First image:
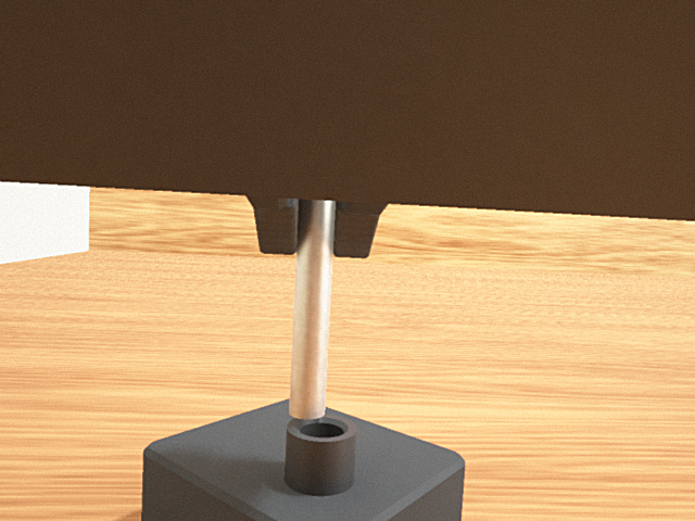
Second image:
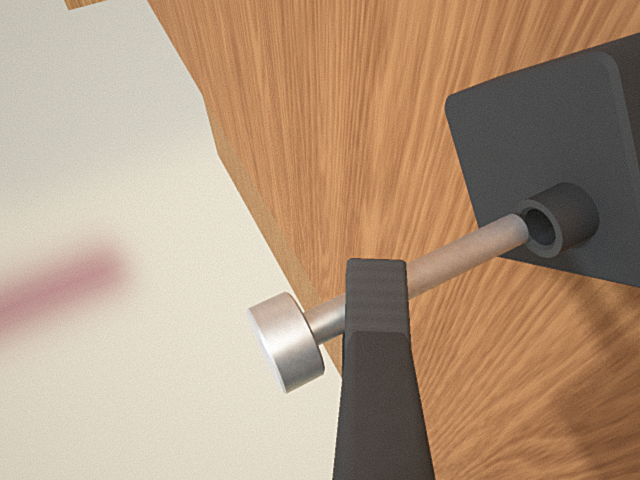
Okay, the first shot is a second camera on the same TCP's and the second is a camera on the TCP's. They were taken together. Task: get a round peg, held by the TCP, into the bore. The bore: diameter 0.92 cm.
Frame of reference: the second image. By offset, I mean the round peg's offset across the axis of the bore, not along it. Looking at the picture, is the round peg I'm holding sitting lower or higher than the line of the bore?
higher
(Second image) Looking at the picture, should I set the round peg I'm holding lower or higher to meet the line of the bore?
lower
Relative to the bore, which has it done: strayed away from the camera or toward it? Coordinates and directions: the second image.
away
